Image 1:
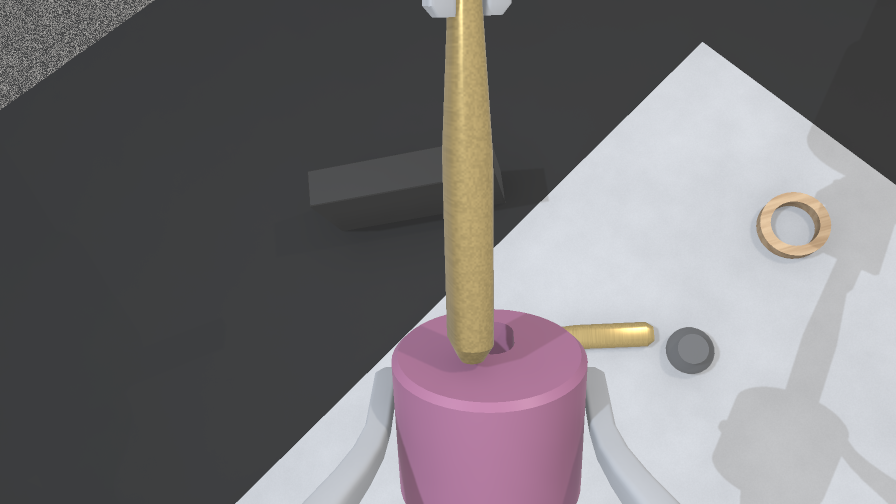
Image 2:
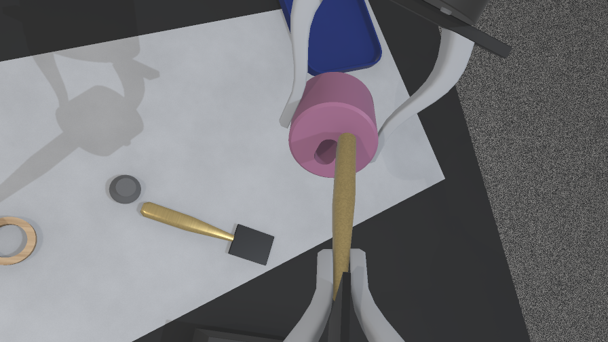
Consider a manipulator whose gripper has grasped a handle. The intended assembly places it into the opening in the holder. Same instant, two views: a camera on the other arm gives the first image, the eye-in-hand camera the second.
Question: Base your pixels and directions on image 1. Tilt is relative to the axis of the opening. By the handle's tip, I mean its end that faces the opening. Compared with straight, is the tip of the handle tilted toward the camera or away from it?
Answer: The tip is tilted 5.1° toward the camera.

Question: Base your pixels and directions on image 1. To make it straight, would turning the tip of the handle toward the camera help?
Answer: No

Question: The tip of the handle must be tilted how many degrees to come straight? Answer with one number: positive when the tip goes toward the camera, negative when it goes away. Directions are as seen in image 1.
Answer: -5.1°

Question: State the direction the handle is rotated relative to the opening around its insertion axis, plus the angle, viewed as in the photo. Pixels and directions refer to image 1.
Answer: counterclockwise, 17.7°

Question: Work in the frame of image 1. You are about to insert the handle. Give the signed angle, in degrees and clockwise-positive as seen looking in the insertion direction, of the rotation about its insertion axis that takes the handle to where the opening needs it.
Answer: +17.7°

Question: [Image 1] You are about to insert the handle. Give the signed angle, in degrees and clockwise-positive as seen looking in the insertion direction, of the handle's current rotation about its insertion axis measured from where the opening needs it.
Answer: -17.7°

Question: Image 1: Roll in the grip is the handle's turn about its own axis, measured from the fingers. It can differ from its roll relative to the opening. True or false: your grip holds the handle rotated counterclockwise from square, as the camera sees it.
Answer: False

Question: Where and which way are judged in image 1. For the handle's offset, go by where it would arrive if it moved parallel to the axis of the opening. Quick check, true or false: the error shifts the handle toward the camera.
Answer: True

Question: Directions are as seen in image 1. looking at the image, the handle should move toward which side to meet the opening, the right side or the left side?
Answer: the right side

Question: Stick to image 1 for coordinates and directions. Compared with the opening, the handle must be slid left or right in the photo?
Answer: Right

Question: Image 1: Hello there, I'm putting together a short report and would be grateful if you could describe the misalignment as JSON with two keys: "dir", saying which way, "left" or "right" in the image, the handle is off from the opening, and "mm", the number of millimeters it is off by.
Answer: {"dir": "left", "mm": 5}
